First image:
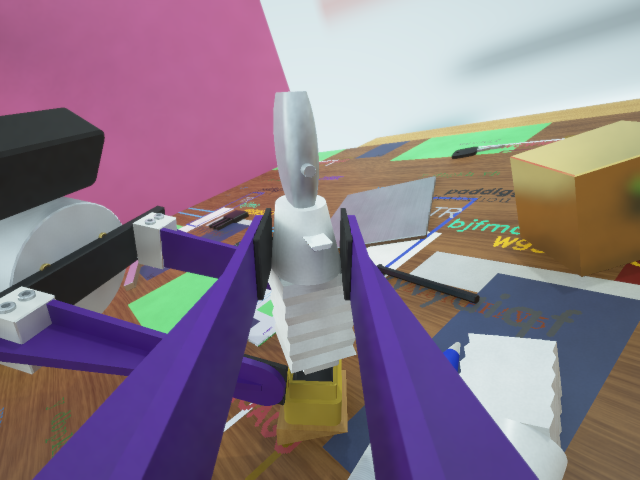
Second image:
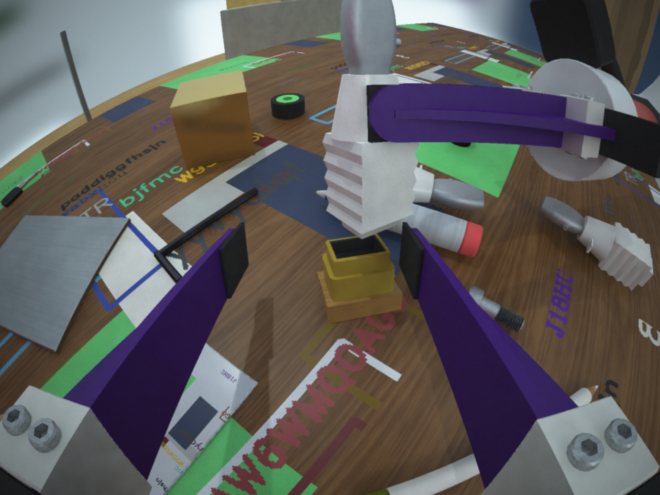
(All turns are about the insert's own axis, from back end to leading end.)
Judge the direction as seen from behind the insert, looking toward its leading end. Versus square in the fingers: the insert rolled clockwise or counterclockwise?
Counterclockwise
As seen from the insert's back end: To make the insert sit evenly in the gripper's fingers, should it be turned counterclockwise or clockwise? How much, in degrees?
19° clockwise
